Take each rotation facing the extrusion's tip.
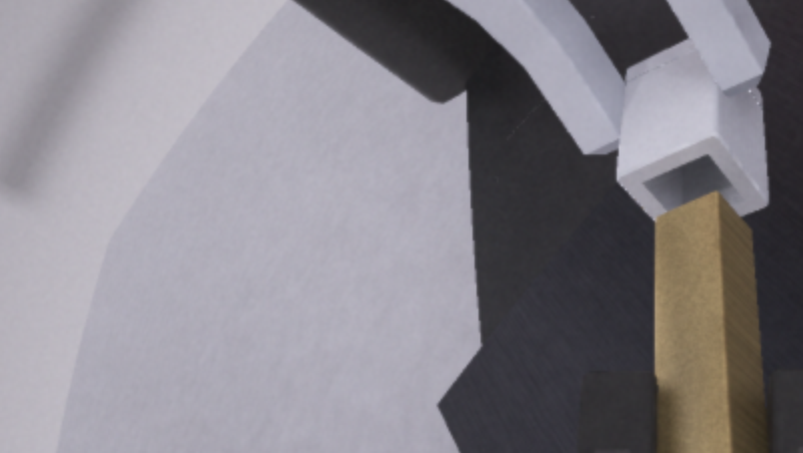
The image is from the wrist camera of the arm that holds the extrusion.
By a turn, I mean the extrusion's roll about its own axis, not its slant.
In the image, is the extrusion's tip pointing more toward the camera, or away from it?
Away

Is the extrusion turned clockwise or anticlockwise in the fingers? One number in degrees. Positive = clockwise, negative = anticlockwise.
30.2
